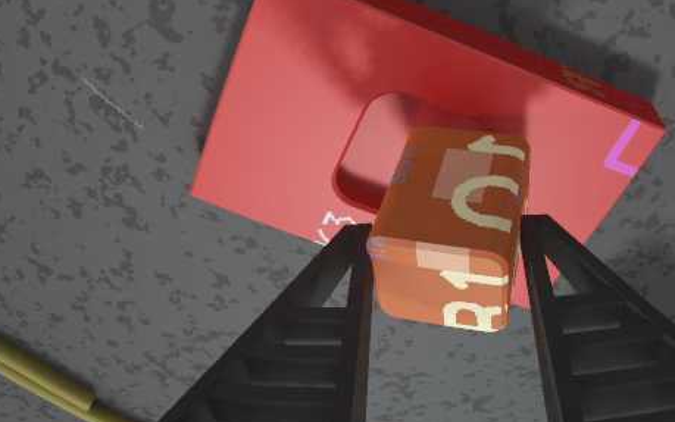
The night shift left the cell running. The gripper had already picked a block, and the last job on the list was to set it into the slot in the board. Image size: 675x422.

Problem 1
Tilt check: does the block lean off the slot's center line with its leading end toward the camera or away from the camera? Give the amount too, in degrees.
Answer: toward, 8°
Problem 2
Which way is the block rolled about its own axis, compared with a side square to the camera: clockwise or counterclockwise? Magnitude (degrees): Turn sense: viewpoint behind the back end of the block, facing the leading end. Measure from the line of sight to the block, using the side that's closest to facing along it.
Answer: counterclockwise, 12°
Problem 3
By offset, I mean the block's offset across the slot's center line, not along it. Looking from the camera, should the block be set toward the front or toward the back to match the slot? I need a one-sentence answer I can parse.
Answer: It should be set toward the back.
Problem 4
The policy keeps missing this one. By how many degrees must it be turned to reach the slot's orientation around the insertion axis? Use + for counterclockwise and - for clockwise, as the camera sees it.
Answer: -28°
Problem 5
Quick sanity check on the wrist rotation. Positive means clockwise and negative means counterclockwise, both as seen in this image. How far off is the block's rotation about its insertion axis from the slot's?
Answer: -28°
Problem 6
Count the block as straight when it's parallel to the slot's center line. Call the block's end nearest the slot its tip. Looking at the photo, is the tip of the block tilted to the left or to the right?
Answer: To the right.
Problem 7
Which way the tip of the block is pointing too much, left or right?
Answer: It points too much to the right.
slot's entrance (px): (417, 167)
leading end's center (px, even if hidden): (471, 171)
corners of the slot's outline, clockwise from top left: (379, 85), (513, 137), (450, 237), (326, 194)
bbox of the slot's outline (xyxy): [326, 85, 513, 237]
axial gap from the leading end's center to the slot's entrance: 4 mm
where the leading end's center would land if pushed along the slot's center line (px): (469, 155)
